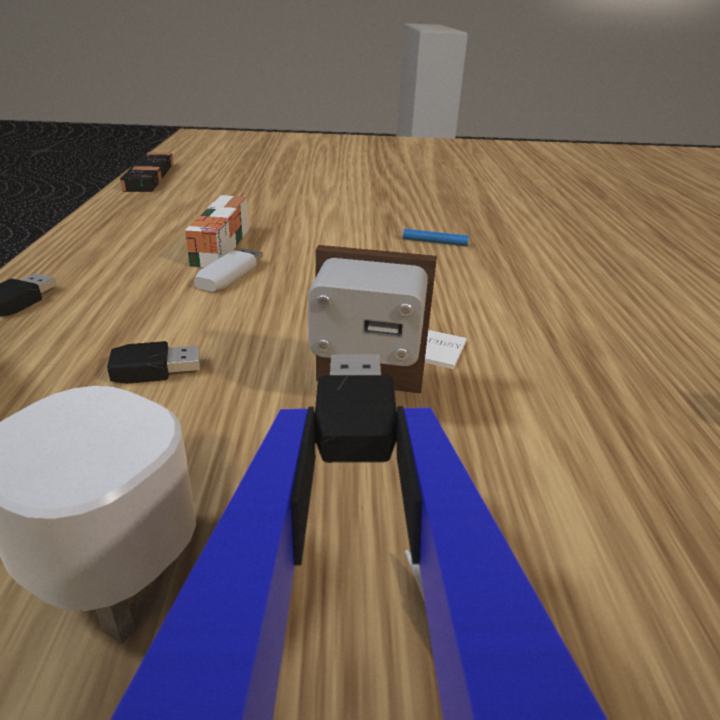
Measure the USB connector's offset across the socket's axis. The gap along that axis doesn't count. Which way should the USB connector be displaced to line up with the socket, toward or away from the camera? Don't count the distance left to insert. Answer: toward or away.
away

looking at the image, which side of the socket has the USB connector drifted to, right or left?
left

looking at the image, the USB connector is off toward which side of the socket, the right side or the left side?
the left side

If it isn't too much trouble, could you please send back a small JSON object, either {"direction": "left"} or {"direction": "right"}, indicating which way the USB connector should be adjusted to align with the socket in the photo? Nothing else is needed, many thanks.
{"direction": "right"}

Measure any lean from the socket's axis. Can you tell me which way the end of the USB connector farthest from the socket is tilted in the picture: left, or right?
Right

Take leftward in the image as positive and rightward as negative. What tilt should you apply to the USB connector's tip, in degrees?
-9°
